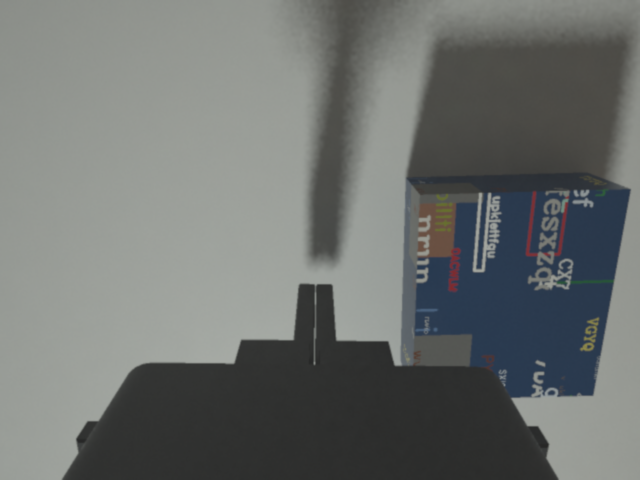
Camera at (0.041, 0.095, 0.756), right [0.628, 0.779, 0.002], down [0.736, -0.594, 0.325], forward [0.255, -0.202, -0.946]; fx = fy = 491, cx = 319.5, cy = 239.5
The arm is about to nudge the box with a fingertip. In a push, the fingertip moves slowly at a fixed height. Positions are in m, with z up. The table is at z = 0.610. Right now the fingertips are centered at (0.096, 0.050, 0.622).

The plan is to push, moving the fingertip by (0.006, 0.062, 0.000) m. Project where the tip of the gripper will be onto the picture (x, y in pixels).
(498, 207)

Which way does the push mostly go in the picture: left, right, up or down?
right

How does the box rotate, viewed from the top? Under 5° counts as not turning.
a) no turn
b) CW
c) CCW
b

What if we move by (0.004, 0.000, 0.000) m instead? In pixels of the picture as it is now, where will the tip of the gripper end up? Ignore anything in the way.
(322, 324)
